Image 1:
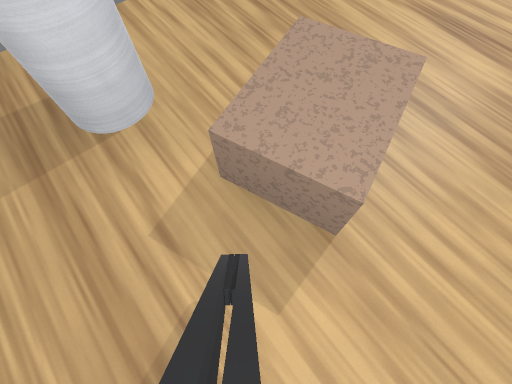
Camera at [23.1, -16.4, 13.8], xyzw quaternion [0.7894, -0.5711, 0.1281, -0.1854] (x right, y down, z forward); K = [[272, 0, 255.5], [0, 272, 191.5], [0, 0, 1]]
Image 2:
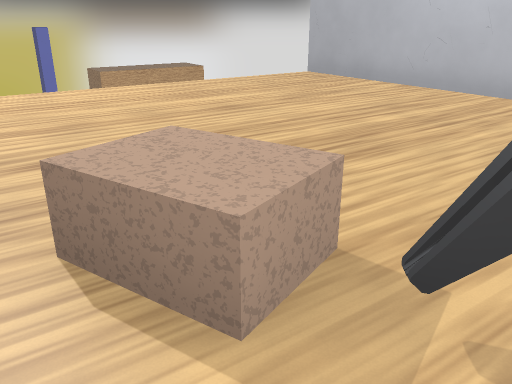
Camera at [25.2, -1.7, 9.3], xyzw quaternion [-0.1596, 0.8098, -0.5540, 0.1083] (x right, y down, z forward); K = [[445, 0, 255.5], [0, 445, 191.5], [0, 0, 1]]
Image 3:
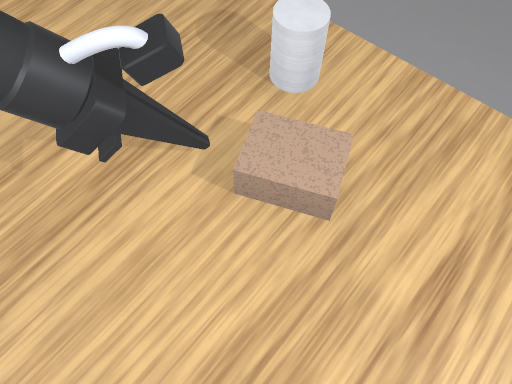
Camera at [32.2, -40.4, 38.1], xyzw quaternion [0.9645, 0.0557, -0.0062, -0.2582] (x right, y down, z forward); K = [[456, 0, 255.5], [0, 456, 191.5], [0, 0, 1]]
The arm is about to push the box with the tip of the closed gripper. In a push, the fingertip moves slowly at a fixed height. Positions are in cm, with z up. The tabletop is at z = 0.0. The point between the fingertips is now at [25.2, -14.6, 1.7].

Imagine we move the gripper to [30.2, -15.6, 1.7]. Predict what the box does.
It slides along with almost no turn.

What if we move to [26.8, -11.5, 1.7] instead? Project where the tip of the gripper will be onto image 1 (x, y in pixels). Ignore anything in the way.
[185, 207]

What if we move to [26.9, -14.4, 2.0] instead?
[242, 222]

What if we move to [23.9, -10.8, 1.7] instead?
[142, 261]
